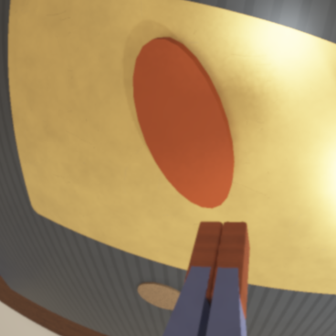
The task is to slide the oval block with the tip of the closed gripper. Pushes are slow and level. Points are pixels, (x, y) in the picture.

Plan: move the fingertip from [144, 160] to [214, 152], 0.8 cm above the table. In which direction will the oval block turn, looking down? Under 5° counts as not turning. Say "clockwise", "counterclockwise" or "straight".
counterclockwise
